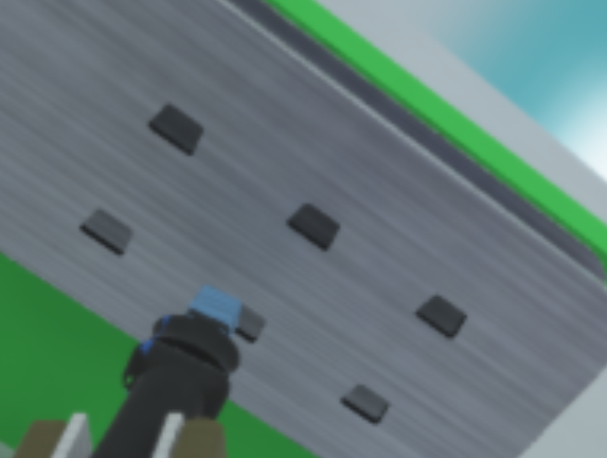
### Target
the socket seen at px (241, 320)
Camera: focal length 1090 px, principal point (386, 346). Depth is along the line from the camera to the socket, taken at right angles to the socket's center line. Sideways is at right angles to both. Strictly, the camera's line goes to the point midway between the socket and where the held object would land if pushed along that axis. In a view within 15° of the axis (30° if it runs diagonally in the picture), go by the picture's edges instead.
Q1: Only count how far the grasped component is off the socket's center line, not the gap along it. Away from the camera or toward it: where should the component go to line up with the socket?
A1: Away from it
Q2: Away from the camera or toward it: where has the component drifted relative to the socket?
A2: Toward it
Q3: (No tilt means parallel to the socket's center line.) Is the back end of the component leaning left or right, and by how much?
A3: Left, 2°
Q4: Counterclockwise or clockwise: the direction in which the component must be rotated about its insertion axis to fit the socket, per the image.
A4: clockwise
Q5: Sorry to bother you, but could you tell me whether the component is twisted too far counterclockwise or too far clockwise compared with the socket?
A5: Counterclockwise
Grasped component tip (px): (217, 305)
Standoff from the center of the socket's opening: 14.5 mm
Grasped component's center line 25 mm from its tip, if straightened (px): (194, 361)
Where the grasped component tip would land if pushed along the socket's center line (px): (229, 277)
